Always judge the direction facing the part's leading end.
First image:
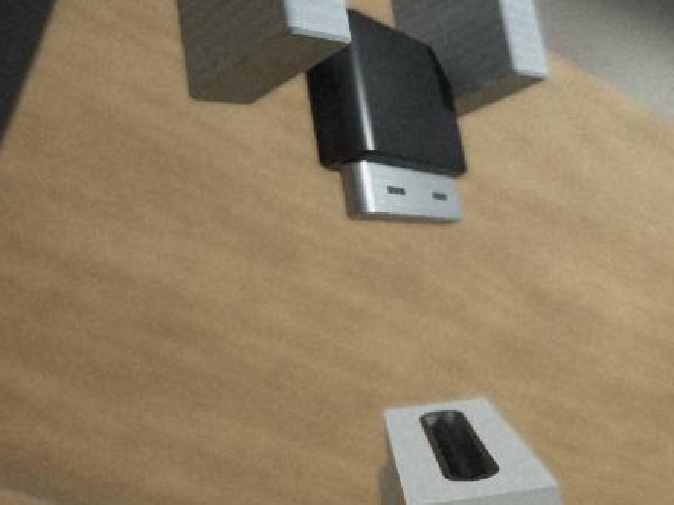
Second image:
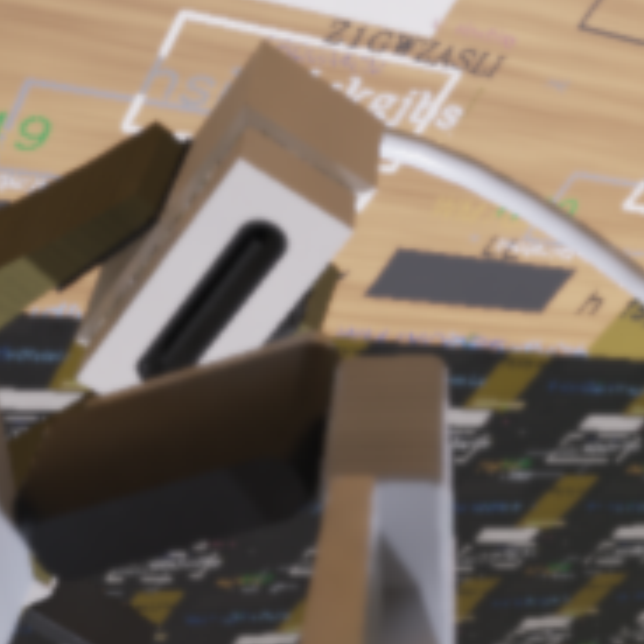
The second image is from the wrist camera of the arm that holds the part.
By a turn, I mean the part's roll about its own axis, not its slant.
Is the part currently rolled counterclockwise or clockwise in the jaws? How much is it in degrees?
clockwise, 16 degrees

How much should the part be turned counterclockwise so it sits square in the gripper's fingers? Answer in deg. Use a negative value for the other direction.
+16
